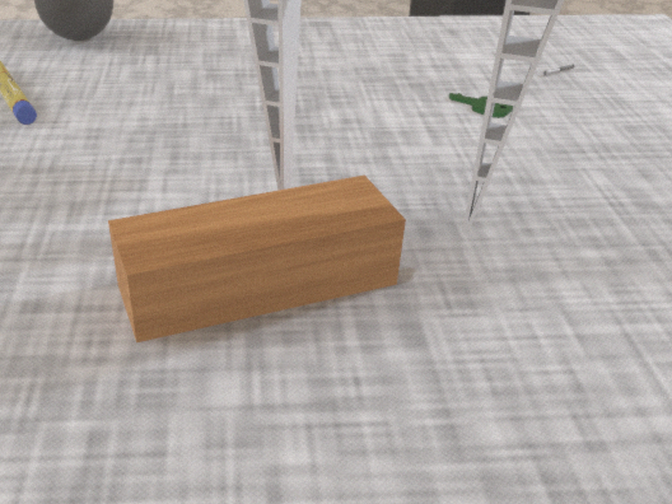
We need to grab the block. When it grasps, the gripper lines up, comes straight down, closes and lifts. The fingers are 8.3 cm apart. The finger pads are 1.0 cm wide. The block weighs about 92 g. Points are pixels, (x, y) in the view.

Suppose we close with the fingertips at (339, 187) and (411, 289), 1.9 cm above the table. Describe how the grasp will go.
It's held firmly, and lifts cleanly.
